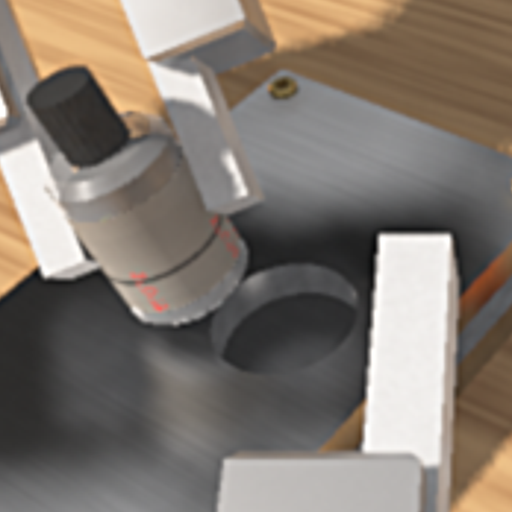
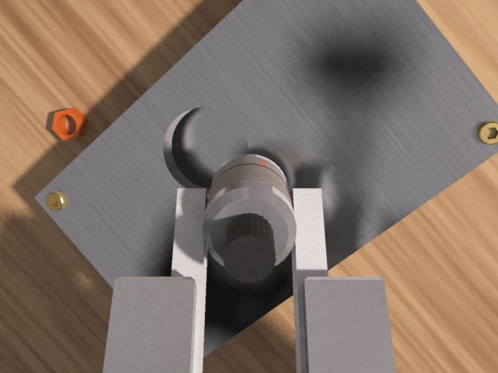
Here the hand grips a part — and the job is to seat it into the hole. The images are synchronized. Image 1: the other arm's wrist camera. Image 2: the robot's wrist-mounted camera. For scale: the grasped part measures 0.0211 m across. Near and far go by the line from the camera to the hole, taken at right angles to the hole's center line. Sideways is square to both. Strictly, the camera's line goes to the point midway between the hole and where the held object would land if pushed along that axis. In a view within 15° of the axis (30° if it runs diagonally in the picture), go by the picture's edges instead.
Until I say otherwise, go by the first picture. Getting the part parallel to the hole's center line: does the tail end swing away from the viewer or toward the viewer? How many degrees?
7 degrees toward
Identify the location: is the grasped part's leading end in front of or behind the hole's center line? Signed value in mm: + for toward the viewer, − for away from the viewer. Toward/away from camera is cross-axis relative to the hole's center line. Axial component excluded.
-12
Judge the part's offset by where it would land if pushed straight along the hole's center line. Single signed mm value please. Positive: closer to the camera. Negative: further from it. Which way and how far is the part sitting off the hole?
-12
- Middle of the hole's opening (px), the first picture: (284, 317)
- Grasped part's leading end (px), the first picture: (195, 285)
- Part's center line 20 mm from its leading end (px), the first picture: (137, 201)
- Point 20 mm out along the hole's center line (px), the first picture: (255, 234)
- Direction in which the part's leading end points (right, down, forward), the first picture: [0.28, 0.71, 0.65]
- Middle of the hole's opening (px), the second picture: (205, 151)
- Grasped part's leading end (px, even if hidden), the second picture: (249, 188)
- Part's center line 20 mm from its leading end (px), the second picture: (249, 215)
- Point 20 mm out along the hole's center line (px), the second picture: (183, 163)
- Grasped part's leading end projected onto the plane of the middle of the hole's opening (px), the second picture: (251, 186)
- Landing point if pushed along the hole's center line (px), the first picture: (201, 299)
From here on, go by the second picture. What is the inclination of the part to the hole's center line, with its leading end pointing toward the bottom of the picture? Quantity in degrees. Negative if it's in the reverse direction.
-6
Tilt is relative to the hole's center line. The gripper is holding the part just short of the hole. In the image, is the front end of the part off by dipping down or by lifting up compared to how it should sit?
up
